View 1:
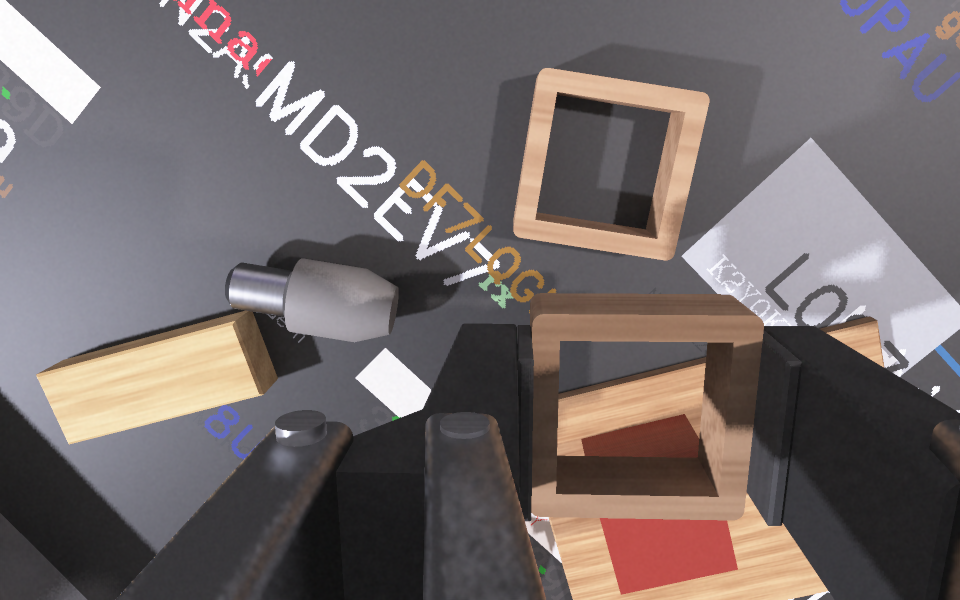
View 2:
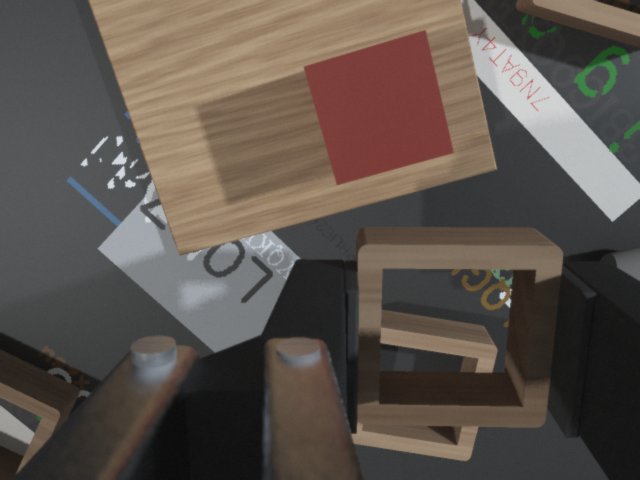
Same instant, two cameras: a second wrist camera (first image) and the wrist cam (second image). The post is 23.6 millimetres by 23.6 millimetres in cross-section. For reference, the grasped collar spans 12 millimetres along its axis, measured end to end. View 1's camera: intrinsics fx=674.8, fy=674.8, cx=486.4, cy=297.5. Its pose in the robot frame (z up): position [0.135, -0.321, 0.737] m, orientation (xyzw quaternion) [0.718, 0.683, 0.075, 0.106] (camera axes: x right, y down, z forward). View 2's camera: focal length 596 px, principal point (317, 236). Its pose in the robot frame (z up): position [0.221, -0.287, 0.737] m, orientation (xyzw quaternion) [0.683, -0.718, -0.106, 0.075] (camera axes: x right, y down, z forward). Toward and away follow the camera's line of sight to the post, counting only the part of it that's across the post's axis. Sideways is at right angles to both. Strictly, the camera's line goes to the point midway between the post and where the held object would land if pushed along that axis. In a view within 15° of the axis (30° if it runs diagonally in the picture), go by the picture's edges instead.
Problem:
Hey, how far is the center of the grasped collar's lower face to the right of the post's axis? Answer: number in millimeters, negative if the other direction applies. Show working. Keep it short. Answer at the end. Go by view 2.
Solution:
Leading end at (442, 311), post at (379, 110)
Gap along the axis ≈ 13.9 mm
Pushed straight on, it lands at (431, 286)
Its miss has a component of 58.6 px to the right
Scale that way ≈ 5.05 px/mm
Offset = 58.6 / 5.05 = 11.6 mm
So: +11.6

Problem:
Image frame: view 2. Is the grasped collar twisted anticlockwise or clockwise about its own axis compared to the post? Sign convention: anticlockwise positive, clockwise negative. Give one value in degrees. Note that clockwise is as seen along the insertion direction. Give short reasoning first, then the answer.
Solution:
Across its leading end, its midline runs from (355, 310) to (531, 312)
Matched to the post, that would run from (358, 332) to (529, 290)
So it's rolled about 16° clockwise
So: -16

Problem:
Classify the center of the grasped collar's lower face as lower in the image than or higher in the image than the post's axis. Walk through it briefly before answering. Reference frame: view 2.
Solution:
Leading end at (442, 311), post at (379, 110)
Gap along the axis ≈ 13.9 mm
Pushed straight on, it lands at (431, 286)
Its miss has a component of 175.4 px toward the bottom of the picture
Scale that way ≈ 4.94 px/mm
Offset = 175.4 / 4.94 = 35.5 mm
So: Lower
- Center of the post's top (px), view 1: (666, 531)
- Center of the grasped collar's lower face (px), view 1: (627, 388)
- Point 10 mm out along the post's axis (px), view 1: (678, 564)
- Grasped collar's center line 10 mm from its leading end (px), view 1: (639, 414)
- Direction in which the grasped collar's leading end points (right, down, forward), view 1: [0.04, -0.26, 0.97]
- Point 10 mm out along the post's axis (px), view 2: (383, 113)
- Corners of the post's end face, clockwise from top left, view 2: (303, 66), (425, 29), (454, 153), (336, 185)
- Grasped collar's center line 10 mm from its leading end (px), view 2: (452, 334)
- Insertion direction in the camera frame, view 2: [0.04, -0.26, 0.97]
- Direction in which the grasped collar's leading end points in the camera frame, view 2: [0.04, -0.26, 0.97]
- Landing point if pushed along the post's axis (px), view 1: (615, 359)
